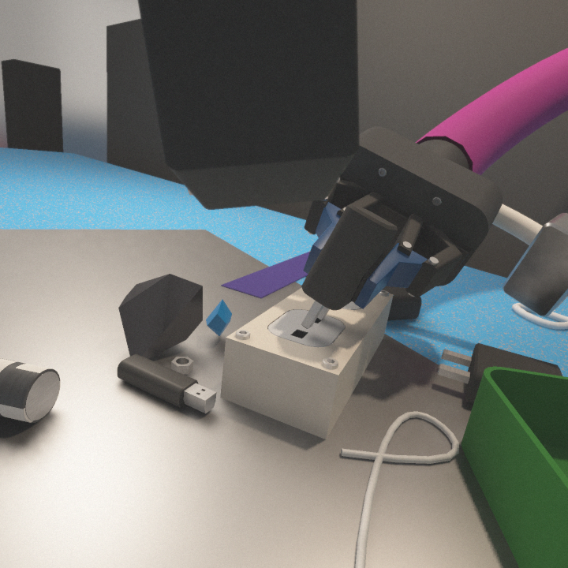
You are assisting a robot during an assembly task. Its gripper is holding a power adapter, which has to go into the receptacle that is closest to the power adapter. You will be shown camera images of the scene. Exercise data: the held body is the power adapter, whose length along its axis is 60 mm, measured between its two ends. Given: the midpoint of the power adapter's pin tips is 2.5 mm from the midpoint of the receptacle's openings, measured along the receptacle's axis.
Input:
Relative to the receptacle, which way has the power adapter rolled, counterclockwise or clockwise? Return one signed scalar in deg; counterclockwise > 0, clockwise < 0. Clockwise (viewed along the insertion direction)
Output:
0
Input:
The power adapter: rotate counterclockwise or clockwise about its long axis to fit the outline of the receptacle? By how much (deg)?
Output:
0 degrees
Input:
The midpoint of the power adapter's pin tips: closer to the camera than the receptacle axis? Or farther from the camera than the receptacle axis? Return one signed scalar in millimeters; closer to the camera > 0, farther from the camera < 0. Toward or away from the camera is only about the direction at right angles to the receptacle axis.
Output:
-1.0
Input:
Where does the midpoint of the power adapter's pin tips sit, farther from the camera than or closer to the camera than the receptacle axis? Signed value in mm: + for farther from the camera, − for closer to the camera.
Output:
+1.0
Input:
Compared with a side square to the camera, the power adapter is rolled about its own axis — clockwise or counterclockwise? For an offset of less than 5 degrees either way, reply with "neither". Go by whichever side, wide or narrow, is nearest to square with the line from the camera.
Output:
clockwise
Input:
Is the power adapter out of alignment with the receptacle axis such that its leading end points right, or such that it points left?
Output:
left
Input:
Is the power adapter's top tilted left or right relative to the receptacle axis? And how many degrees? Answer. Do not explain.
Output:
right, 20 degrees
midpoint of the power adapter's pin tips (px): (313, 321)
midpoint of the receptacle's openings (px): (307, 326)
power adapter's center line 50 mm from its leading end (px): (364, 235)
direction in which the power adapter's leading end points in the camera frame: [-0.47, 0.84, 0.28]
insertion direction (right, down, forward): [-0.13, 0.94, 0.31]
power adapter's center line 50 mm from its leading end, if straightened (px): (329, 223)
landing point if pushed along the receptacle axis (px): (312, 326)
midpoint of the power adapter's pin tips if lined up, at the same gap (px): (308, 321)
